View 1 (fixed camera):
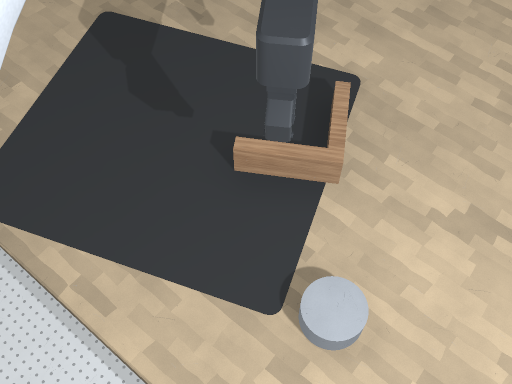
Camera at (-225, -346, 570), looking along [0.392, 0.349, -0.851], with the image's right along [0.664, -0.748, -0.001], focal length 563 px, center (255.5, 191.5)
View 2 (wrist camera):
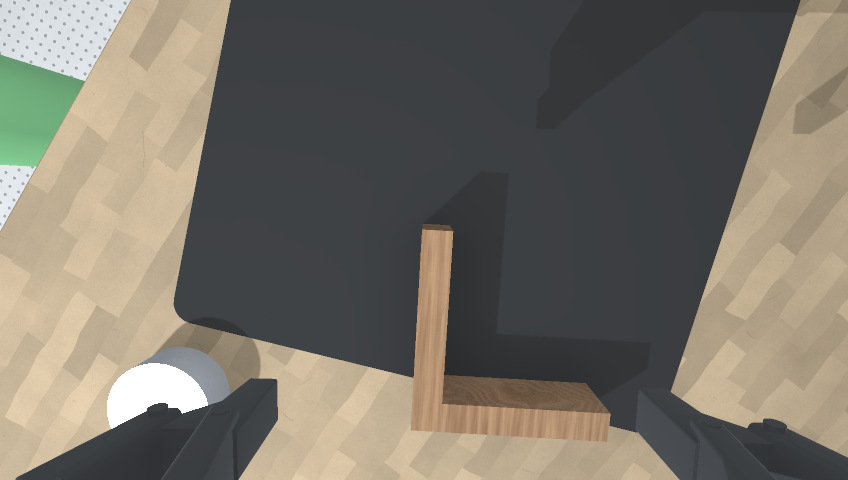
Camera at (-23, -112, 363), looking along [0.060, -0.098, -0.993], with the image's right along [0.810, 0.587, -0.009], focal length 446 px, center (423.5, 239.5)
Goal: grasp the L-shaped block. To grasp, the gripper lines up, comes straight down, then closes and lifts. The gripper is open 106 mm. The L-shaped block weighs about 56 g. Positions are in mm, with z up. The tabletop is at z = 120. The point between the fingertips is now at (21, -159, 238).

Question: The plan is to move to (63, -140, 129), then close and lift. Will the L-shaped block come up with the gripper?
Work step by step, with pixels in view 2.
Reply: Open fingertips: (429, 321) and (625, 326)
Their height above the table: 9 mm
Way in: a finger hits the L-shaped block at (428, 350).
Answer: No

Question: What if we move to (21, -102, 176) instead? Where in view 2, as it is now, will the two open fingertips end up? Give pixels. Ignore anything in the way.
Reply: (400, 227) and (653, 233)

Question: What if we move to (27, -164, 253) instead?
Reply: (264, 455) and (667, 466)

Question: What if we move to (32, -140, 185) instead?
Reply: (366, 319) and (625, 326)

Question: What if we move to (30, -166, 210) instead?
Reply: (310, 392) and (604, 400)
